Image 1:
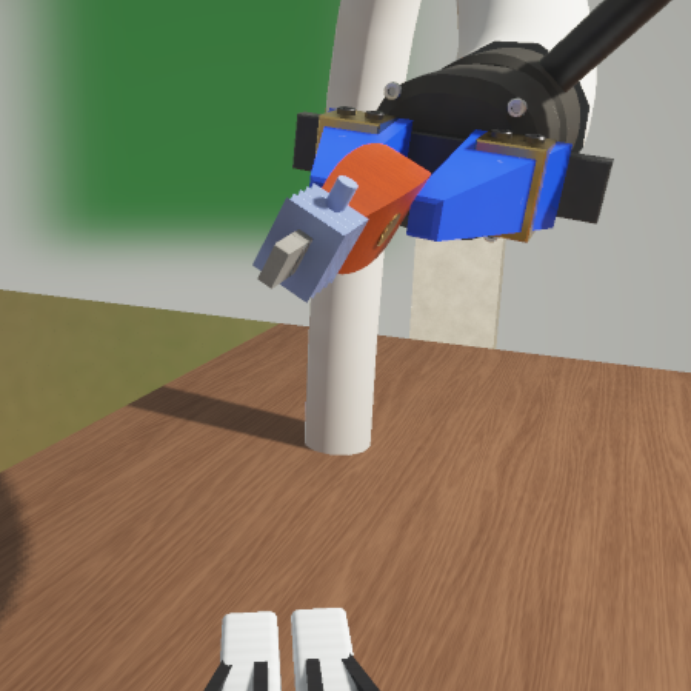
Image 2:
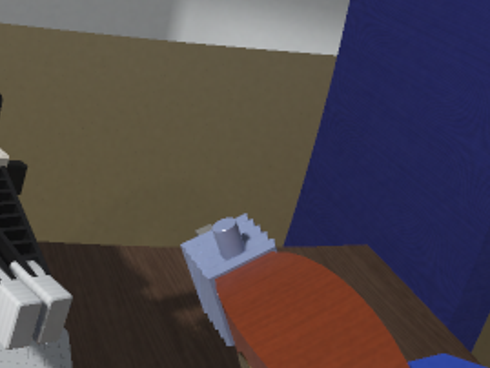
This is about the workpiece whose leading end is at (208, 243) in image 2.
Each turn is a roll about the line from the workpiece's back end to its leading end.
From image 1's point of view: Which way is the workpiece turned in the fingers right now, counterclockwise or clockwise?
clockwise

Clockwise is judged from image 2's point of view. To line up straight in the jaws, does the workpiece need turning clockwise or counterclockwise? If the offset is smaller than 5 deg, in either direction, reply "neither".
clockwise

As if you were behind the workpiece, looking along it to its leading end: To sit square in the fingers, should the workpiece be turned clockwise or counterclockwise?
clockwise
